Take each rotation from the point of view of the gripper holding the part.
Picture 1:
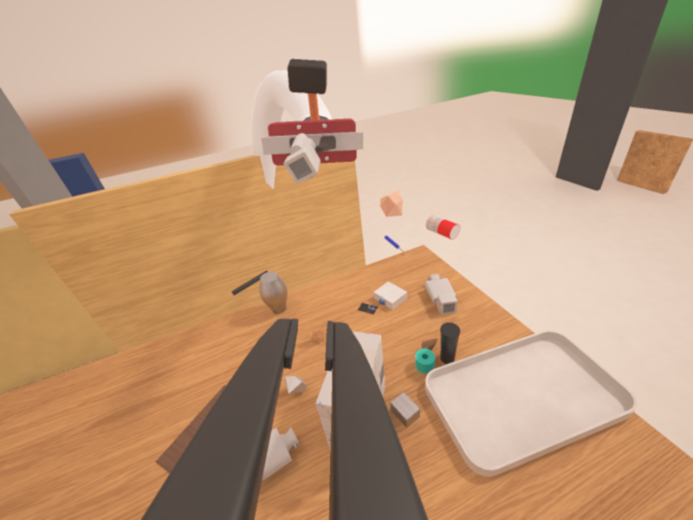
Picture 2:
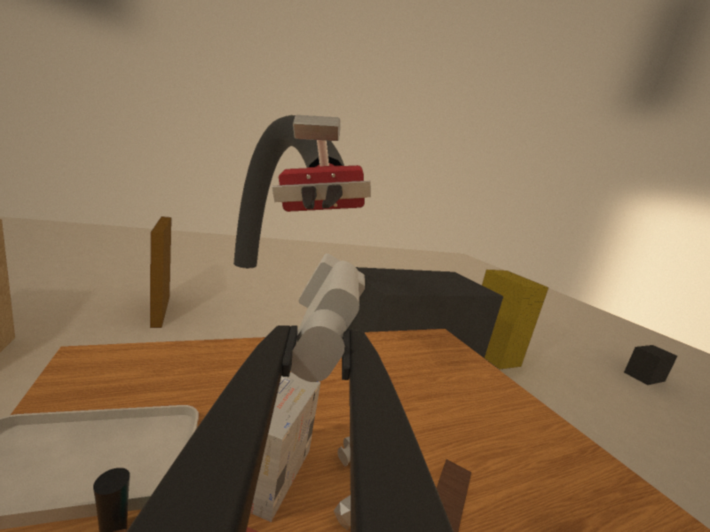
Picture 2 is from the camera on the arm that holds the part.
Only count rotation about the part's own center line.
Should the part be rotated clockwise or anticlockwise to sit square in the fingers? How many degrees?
Anticlockwise, 25.7 degrees
